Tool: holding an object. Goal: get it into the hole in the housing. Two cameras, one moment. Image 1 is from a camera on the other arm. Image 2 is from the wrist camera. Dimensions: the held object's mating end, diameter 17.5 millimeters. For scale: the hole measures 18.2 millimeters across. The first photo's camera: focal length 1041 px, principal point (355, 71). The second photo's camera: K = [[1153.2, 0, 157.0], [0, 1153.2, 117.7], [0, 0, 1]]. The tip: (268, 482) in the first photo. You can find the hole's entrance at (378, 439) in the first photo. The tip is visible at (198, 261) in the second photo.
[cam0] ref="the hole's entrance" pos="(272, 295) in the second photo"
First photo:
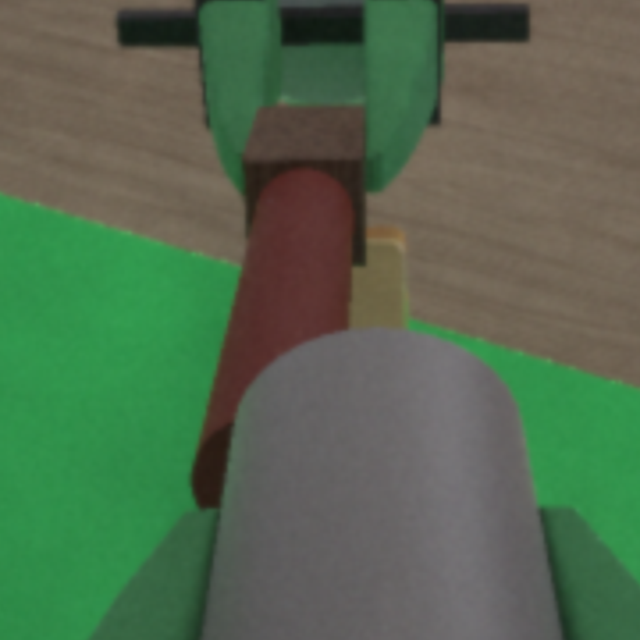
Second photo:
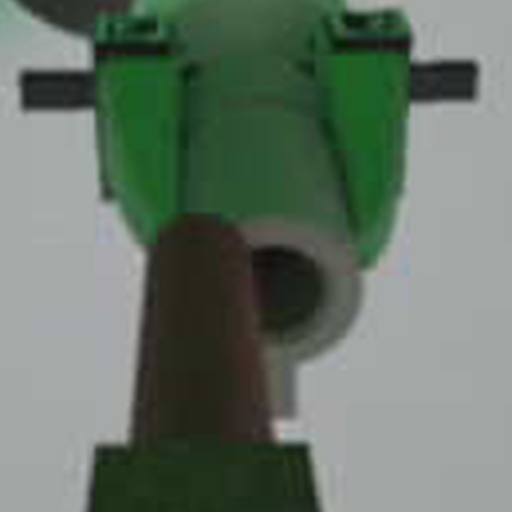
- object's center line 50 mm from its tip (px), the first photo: (296, 274)
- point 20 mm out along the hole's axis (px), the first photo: (376, 318)
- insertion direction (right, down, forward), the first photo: [-0.01, 0.44, -0.90]
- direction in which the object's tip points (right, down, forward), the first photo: [-0.01, 0.28, -0.96]
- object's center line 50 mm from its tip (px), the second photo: (201, 417)
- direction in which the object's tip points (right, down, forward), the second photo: [0.03, -0.26, 0.96]
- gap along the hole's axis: 1.6 mm
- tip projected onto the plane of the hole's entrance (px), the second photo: (198, 256)
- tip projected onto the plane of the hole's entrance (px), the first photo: (267, 494)
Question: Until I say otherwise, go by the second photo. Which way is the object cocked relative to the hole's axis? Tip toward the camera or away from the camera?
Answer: away
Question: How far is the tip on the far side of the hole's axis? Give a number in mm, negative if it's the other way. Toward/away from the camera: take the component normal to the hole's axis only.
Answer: -8.7
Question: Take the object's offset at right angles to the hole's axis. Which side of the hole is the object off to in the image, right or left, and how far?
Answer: Left, 11.9 mm
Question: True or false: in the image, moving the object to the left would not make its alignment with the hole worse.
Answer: False
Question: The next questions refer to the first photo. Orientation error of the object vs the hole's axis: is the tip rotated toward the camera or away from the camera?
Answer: toward
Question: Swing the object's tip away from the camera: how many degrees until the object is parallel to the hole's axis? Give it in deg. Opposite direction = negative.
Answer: 10
